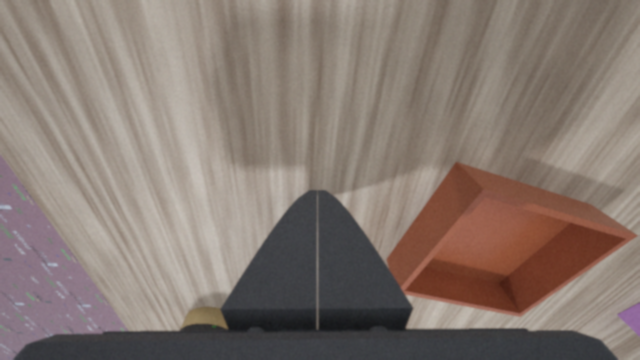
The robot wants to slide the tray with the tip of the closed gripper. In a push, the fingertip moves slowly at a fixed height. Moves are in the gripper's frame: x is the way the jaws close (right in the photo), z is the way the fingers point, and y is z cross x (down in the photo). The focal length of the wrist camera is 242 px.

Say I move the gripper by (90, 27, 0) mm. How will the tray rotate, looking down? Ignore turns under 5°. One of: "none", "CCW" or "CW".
none

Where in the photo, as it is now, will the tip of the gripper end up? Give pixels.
(448, 228)

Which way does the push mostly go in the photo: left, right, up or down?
right

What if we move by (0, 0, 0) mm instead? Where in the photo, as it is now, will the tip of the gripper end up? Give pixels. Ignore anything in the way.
(317, 196)

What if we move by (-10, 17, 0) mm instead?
(301, 217)

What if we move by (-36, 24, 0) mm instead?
(262, 225)

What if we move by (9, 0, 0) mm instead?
(332, 196)

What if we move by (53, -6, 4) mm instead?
(402, 185)
